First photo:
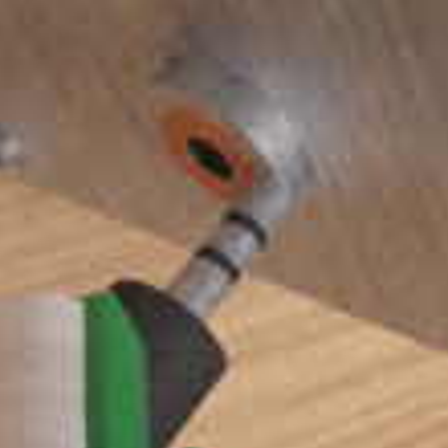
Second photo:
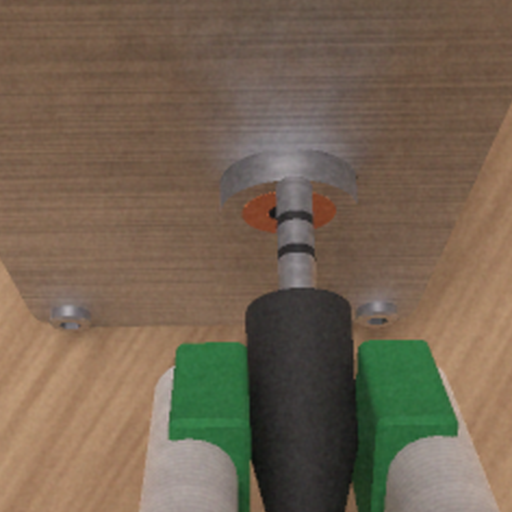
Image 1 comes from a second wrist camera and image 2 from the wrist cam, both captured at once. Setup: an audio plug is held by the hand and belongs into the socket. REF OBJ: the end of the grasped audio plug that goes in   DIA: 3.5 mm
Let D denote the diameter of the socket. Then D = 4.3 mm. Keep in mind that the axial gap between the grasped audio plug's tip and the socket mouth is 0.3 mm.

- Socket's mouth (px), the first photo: (210, 158)
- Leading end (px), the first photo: (278, 186)
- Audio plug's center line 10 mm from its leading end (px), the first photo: (200, 287)
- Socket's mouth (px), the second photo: (288, 212)
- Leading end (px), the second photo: (293, 182)
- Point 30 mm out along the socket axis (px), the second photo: (296, 498)
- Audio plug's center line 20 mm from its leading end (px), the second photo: (300, 372)
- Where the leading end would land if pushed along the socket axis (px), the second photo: (293, 179)
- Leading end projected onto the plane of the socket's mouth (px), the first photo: (281, 184)
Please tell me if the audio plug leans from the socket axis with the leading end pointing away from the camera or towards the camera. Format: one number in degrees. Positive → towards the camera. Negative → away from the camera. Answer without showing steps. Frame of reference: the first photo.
-4
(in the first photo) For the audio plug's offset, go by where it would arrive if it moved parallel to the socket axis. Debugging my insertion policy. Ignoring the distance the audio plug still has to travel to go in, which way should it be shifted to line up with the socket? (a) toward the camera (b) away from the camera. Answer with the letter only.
b
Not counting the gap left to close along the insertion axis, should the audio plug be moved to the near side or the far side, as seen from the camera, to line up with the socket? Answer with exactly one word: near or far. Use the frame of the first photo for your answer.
far
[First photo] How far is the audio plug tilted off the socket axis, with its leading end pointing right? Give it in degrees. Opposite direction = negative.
-4
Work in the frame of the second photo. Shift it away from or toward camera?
Away
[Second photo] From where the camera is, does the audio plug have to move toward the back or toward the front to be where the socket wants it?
back
